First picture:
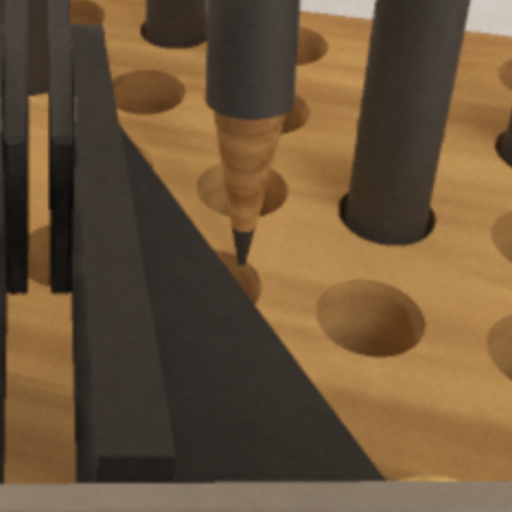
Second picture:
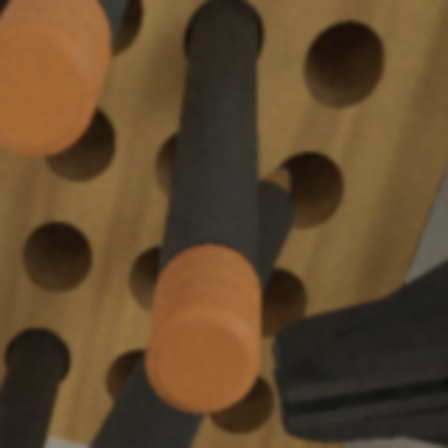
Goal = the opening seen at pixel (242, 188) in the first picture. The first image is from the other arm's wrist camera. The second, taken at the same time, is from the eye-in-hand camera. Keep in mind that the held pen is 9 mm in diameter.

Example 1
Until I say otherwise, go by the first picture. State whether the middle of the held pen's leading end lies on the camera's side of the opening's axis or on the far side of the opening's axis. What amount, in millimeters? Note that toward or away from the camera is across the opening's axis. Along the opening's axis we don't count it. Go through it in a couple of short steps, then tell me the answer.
The first picture: leading end at (241, 263), opening at (242, 188)
The second picture: leading end at (285, 167), opening at (192, 167)
Let g be the gap along the axis, d the offset away from the first picture's camera, and s the offset to the right in the first picture
s ≈ 0.5 mm
In the first picture it looks -8.3 mm out along the axis: 0.77 g + 0.64 d = -8.3
In the second picture it looks 13.2 mm across the axis (right is positive): -1.0 d - 0.02 s = 13.2
Solving: g = 0.2 mm, d = -13.2 mm
So: Camera's side, 13.2 mm
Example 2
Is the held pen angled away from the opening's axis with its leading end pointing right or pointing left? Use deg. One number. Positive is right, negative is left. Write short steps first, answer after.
Leading end at (241, 263)
30 mm back along its center line: (253, 5)
If it were straight, that would be at (256, 29)
The difference has a component of 4.5 px left
At about 10.68 px/mm, that's 4.5 / 10.68 = 0.4 mm
Its back end leans asin(0.4 / 30) = 1° that way, so its leading end points right
So: 1
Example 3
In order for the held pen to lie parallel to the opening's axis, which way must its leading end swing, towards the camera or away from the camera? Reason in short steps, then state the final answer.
If it were straight, the held pen would be seen about 46° from end-on
It's seen about 57° from end-on
Its back end leans 57 - 46 = 11° away from the camera, so its leading end points towards the camera
So: Away
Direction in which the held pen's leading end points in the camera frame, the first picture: [0.04, 0.90, 0.43]
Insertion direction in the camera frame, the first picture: [0.06, 0.81, 0.58]
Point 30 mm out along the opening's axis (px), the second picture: (184, 241)
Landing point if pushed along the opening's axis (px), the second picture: (285, 167)
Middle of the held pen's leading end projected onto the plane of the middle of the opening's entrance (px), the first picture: (241, 265)
